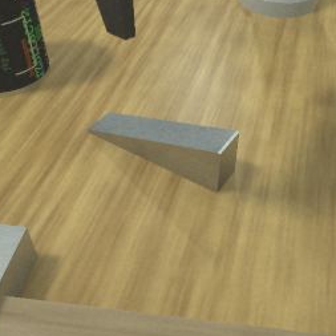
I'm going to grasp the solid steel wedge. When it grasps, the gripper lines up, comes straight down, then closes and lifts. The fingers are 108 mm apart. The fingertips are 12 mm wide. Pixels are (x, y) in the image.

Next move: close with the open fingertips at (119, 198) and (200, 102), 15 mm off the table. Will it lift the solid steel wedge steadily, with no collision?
Yes.
